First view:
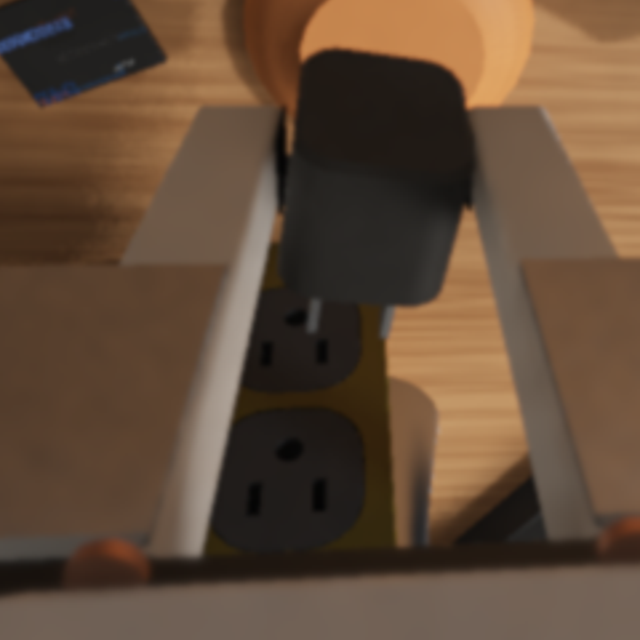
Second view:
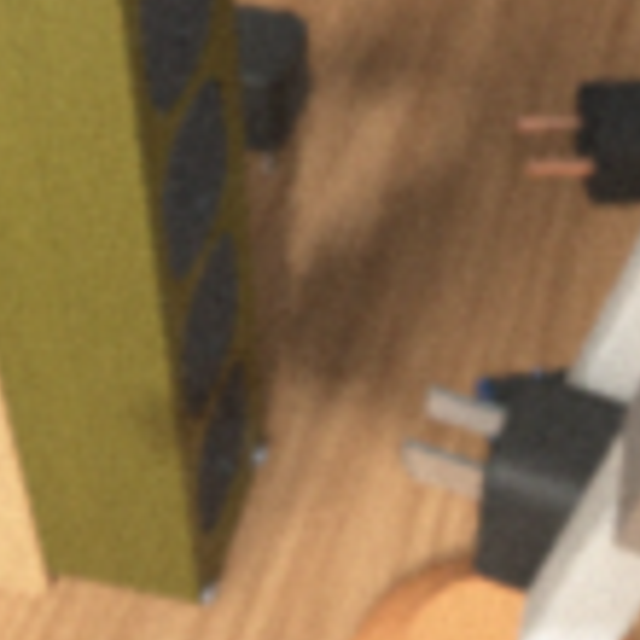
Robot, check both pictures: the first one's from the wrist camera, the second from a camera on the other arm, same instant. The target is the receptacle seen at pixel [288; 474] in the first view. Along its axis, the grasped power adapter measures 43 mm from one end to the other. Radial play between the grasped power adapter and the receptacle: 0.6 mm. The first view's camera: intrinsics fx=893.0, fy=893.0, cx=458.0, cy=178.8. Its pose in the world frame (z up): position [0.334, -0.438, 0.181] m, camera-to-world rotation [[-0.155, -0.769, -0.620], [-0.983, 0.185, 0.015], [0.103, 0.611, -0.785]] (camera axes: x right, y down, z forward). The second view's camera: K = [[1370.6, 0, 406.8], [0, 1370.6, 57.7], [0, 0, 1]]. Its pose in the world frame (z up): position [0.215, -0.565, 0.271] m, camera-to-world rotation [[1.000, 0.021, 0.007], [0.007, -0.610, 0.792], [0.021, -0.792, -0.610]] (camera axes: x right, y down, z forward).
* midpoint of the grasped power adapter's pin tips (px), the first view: (348, 302)
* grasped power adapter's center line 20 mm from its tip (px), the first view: (364, 218)
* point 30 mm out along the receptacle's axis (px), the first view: (277, 377)
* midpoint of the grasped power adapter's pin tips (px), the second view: (414, 444)
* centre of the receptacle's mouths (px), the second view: (212, 324)
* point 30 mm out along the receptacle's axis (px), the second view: (365, 353)
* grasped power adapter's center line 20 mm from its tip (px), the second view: (521, 480)
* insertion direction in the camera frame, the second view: [-0.98, -0.15, 0.16]
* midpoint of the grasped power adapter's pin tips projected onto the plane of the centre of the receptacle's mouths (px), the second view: (191, 401)
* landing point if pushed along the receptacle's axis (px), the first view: (353, 444)

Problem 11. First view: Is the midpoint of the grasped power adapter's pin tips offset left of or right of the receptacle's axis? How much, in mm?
right, 13.8 mm

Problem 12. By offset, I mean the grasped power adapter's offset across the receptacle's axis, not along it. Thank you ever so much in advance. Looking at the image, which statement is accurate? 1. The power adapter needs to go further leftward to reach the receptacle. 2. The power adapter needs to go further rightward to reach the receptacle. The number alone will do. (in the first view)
1

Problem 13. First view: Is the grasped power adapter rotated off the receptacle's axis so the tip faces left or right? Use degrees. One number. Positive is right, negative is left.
-9

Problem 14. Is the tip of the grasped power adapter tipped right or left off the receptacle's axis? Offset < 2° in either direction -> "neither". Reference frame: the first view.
left

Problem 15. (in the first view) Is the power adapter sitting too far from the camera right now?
Yes

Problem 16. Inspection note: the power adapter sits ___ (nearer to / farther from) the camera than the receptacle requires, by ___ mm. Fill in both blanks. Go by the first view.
Farther from, 5.1 mm

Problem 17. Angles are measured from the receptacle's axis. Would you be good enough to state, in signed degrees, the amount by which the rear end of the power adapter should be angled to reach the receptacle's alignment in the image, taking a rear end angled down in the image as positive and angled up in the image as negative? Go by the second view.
-7°

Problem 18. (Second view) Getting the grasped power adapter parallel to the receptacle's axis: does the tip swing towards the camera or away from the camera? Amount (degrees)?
towards, 6°

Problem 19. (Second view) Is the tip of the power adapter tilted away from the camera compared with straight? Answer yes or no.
yes
